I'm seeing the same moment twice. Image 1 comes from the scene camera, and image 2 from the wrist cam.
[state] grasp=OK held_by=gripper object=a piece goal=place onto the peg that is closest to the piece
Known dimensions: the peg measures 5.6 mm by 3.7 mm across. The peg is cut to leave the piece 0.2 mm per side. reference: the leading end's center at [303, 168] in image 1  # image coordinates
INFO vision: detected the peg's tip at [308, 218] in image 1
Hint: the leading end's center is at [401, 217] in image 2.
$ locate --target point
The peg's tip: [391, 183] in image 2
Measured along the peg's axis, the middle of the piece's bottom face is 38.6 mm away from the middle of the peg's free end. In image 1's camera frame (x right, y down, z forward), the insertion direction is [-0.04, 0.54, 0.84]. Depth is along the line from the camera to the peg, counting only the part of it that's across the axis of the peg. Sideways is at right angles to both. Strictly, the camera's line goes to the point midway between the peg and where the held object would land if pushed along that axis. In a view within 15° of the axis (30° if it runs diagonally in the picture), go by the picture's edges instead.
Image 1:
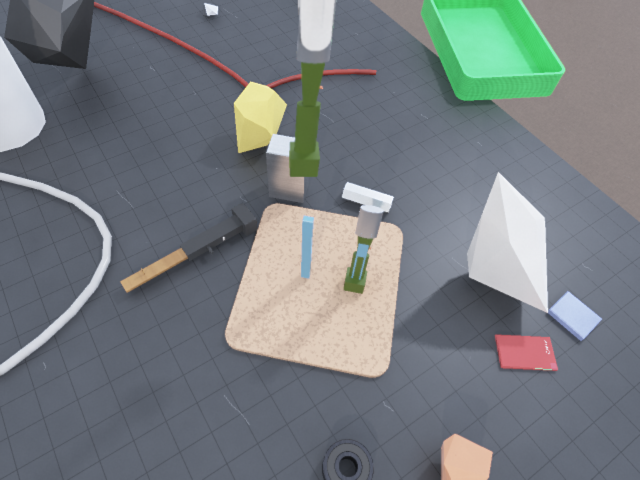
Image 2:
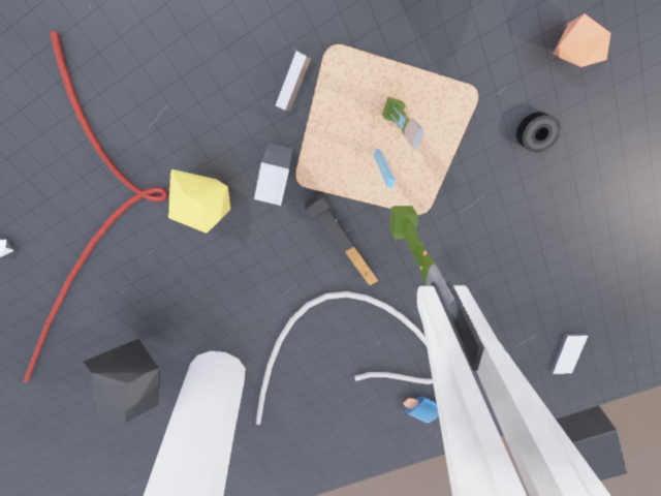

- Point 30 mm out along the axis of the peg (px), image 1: [309, 181]
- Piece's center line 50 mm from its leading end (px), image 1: [311, 78]
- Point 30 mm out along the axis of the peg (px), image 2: [400, 204]
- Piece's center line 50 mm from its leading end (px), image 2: [426, 266]
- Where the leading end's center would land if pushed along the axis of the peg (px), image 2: [388, 189]
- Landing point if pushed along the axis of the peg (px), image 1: [301, 217]

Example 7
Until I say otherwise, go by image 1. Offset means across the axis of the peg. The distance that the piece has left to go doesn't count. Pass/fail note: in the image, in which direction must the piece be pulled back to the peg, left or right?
Right

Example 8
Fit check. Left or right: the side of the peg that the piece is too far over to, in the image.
Left

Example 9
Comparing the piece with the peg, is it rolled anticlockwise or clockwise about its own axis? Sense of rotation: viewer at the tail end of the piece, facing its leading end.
Anticlockwise

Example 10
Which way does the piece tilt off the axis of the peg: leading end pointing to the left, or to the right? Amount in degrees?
Left, 3°
